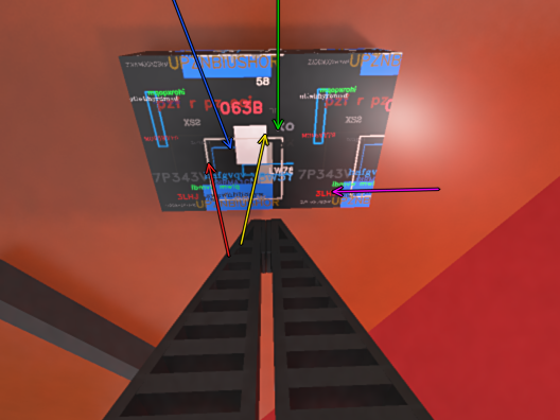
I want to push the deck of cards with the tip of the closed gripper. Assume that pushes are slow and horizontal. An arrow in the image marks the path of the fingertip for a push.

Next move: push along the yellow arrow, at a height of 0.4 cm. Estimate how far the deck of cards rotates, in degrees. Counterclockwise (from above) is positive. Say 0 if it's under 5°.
0
